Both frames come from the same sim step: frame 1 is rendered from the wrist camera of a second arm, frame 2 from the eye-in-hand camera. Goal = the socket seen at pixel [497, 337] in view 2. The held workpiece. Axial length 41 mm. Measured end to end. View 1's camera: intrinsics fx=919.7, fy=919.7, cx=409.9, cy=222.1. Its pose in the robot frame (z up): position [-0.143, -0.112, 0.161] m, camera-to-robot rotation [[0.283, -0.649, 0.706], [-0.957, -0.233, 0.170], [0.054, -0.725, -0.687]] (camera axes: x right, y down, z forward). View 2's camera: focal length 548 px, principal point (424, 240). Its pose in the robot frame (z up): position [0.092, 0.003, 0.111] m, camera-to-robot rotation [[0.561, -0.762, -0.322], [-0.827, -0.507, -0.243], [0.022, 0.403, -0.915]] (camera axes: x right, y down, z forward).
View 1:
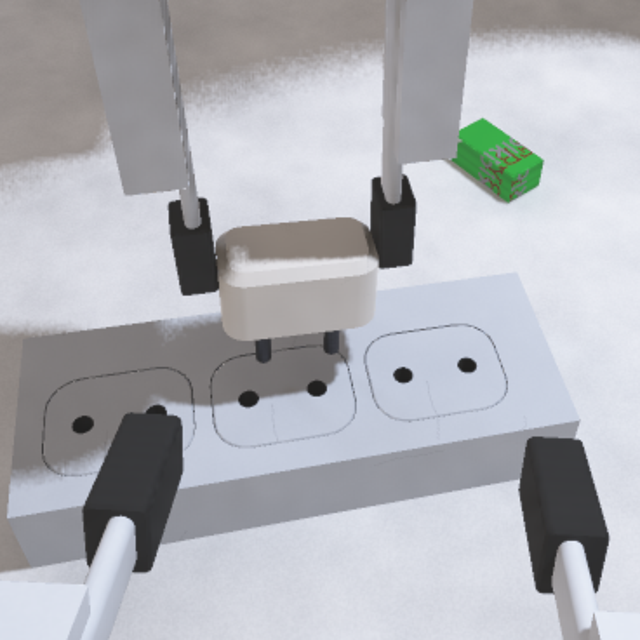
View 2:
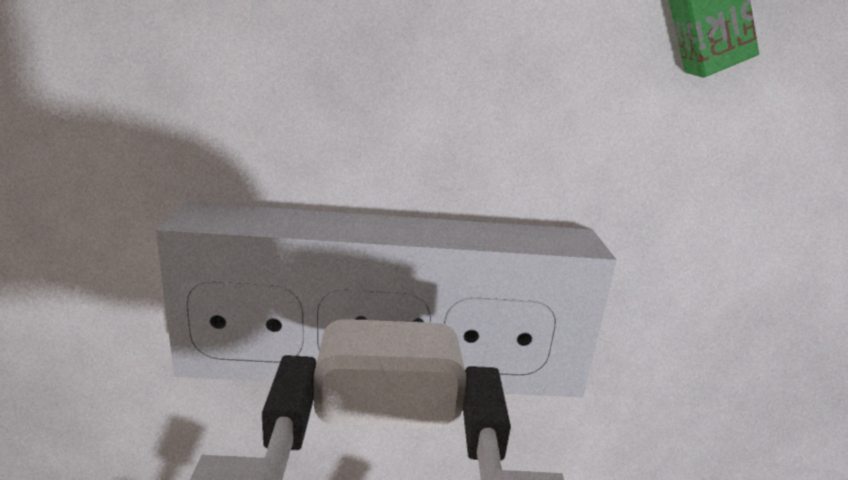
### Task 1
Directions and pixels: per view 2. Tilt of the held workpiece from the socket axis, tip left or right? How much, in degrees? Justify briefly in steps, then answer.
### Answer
Tip at (389, 321)
30 mm back along its center line: (389, 374)
If it were straight, that would be at (386, 379)
The difference has a component of 4.6 px right
At about 3.53 px/mm, that's 4.6 / 3.53 = 1.3 mm
Its back end leans asin(1.3 / 30) = 2° that way, so its tip points left
Answer: Left, 2 degrees
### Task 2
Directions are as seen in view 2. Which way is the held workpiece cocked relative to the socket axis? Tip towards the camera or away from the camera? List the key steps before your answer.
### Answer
If it were straight, the held workpiece would be seen about 32° from end-on
It's seen about 29° from end-on
Its back end leans 32 - 29 = 3° towards the camera, so its tip points away from the camera
Answer: Away
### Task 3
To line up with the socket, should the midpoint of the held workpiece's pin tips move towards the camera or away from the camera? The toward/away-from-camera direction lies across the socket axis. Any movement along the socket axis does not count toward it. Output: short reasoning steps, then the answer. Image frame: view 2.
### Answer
View 2: tip at (389, 321), socket at (497, 337)
View 1: tip at (297, 354), socket at (435, 370)
Let g be the gap along the axis, d the offset away from view 2's camera, and s the offset to the right in view 2
s ≈ -36.3 mm
In view 2 it looks -13.2 mm out along the axis: 0.57 g + 0.81 d + 0.13 s = -13.2
In view 1 it looks -0.3 mm out along the axis: 0.61 g - 0.68 d + 0.4 s = -0.3
Solving: g = 6.5 mm, d = -15.1 mm
Answer: Away
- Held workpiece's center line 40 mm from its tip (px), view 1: (297, 247)
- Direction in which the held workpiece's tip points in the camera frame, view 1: [-0.07, 0.77, 0.64]
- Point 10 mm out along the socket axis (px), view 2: (502, 354)
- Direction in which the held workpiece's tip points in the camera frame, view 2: [-0.06, -0.35, 0.93]
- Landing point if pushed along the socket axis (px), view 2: (390, 311)
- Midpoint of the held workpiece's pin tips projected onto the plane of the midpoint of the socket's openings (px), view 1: (298, 368)
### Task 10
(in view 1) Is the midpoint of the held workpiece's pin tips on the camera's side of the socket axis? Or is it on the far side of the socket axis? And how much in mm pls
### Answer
Camera's side, 0.6 mm
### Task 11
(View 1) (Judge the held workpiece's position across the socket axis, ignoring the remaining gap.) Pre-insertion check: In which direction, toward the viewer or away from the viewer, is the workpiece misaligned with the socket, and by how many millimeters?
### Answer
Toward the viewer, 0.6 mm
